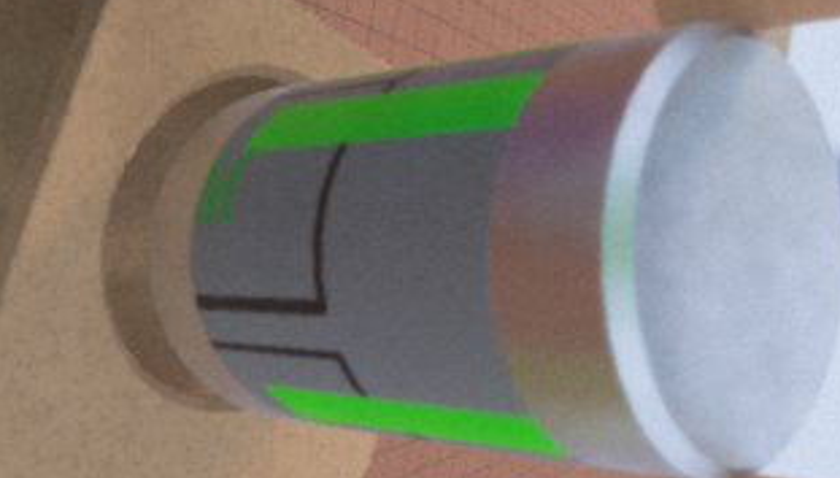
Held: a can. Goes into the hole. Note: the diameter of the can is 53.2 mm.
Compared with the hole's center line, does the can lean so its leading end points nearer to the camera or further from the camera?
Further
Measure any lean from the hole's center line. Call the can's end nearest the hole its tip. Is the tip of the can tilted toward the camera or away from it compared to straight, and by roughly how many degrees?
Away from the camera, 15°
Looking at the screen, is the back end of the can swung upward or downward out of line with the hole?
upward
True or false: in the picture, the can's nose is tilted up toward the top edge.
False
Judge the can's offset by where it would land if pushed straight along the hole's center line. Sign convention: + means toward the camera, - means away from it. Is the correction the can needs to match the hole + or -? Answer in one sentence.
The correction is -.
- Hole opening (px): [263, 239]
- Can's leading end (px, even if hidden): [312, 251]
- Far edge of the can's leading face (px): [430, 267]
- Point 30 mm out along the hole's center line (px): [413, 263]
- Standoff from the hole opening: 13 mm
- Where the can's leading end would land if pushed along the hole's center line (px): [249, 241]
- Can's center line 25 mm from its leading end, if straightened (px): [444, 273]
